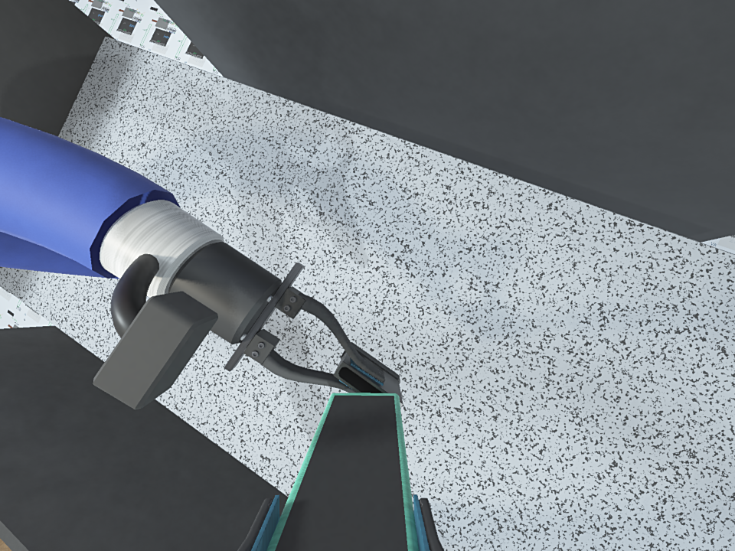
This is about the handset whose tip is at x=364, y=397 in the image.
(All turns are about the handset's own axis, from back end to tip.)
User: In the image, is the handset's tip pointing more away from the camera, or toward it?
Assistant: Away
